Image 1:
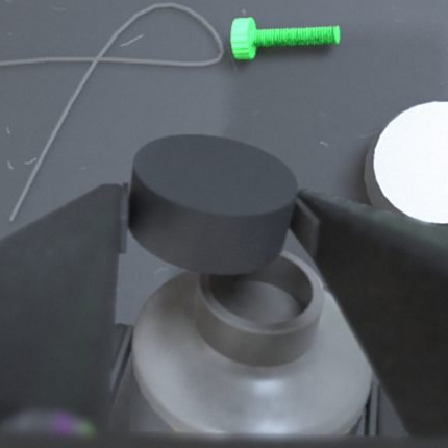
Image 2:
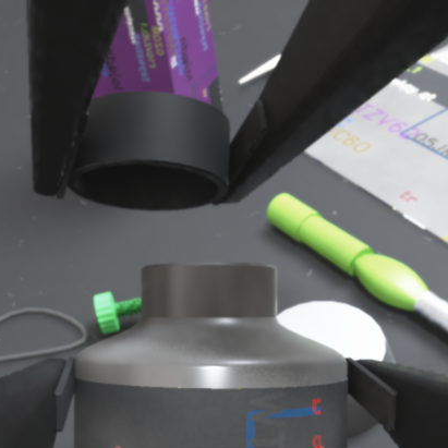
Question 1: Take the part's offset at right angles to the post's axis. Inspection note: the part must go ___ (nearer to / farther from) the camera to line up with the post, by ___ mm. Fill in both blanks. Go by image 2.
Farther from, 3.8 mm

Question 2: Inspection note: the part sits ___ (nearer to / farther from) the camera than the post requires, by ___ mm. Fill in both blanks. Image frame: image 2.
Nearer to, 3.8 mm

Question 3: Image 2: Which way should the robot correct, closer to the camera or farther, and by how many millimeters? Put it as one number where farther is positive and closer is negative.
+3.8 mm

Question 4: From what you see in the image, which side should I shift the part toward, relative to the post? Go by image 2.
The right

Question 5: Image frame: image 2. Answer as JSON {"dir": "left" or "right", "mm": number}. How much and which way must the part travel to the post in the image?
{"dir": "right", "mm": 11.4}

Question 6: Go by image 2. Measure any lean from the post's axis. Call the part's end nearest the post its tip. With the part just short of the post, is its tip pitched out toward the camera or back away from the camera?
Out toward the camera

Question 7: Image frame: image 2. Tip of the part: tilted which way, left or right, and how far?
3° to the left

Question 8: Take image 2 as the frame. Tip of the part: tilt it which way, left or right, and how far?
3° to the right
